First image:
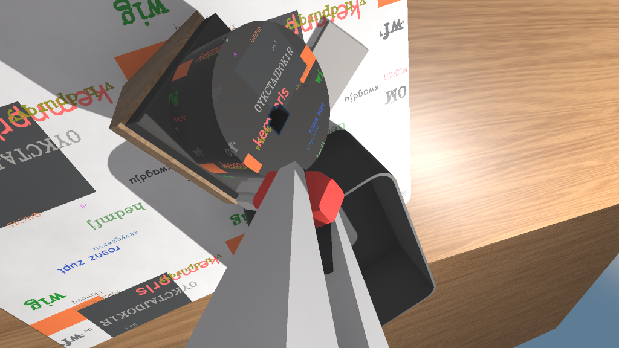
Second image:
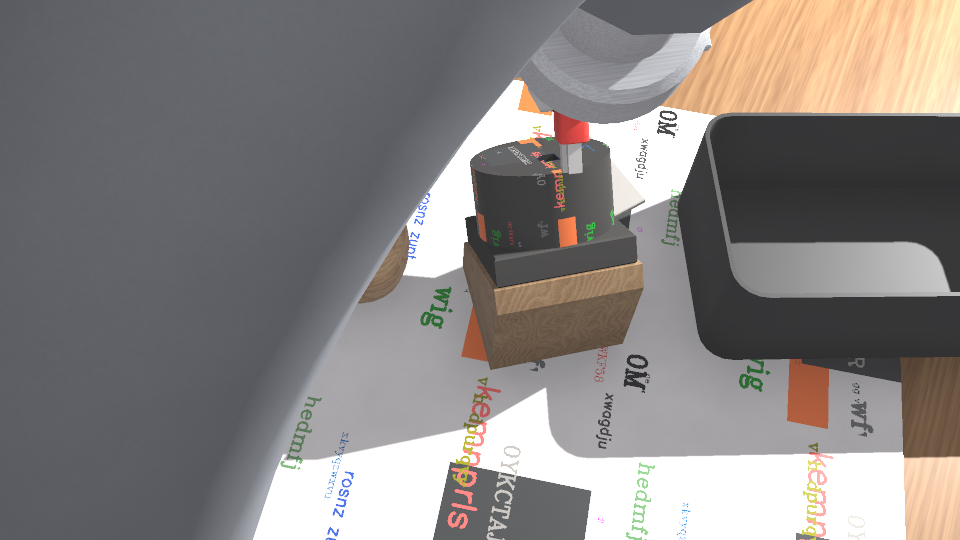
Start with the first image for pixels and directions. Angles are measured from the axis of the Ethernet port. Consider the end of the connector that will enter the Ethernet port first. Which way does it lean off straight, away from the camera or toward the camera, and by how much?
Toward the camera, 3°
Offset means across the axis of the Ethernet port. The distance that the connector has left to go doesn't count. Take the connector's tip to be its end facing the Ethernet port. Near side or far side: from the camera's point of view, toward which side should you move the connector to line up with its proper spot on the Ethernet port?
Far side
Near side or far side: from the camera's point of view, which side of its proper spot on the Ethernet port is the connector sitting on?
Near side
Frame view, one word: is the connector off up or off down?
down
